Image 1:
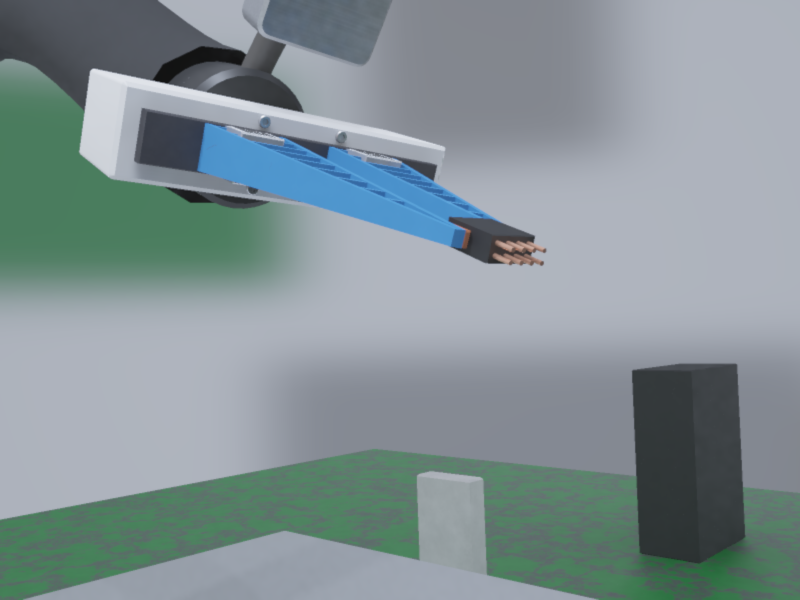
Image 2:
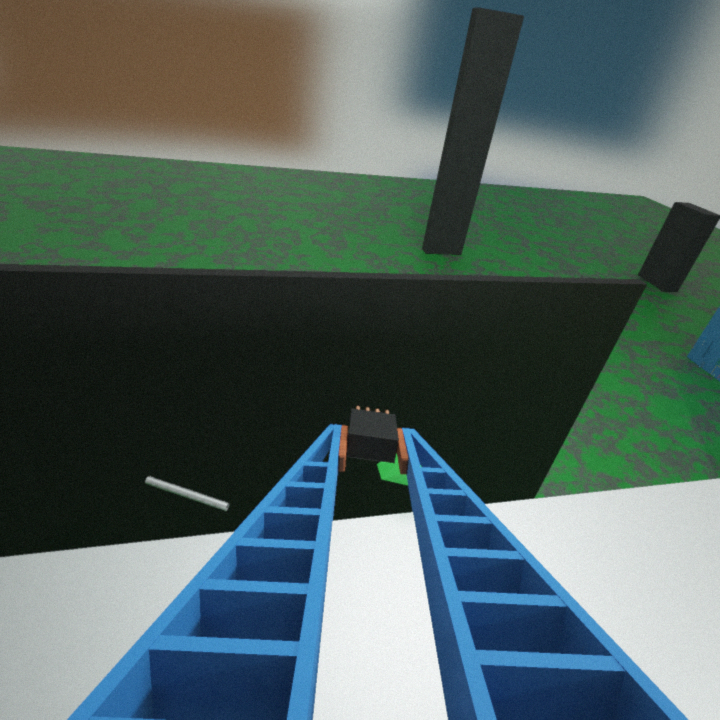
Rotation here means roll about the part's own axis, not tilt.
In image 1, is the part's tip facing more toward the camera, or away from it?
toward
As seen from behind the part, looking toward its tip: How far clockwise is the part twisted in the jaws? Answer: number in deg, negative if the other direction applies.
5
